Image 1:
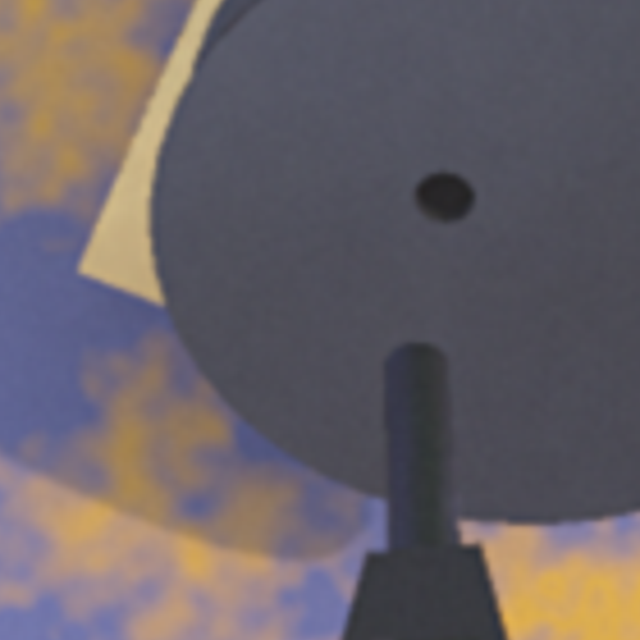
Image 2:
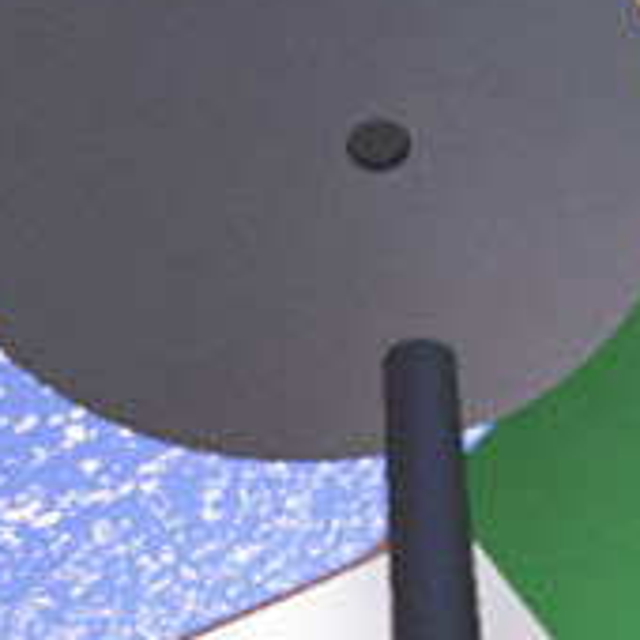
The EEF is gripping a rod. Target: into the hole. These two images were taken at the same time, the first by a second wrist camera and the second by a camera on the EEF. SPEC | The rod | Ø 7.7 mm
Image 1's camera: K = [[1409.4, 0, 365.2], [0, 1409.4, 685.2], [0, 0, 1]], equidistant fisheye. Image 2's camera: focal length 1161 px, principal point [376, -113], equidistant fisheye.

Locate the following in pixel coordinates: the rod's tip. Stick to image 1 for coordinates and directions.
[417, 367]

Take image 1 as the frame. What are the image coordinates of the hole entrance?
[444, 197]

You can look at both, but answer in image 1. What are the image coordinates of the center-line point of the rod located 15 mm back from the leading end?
[420, 455]

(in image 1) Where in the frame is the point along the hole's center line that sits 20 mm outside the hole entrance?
[436, 281]

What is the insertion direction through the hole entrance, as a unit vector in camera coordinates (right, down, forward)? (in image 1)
[0.09, -0.79, 0.60]

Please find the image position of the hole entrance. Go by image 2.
[378, 146]

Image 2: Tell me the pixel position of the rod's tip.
[418, 362]

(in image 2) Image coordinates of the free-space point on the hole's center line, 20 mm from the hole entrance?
[384, 243]

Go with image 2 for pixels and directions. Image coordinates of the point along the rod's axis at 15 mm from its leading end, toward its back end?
[426, 482]

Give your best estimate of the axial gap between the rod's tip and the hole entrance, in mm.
40.7 mm

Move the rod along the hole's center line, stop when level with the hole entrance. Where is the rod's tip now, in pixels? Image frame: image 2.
[398, 139]

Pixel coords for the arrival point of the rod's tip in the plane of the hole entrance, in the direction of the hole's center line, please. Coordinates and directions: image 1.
[435, 182]

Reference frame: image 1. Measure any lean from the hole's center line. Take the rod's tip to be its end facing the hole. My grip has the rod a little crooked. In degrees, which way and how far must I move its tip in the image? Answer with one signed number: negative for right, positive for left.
-5°

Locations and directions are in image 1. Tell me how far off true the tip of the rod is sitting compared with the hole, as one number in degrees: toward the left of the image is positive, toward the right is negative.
5°

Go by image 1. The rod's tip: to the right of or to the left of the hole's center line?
Left

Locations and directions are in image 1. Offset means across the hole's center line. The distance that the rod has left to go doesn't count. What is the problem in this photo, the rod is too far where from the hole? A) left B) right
A

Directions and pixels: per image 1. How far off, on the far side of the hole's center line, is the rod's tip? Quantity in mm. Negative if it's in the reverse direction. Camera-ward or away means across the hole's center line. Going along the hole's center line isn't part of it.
-2.4

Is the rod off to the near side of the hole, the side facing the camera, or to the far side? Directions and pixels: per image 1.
near
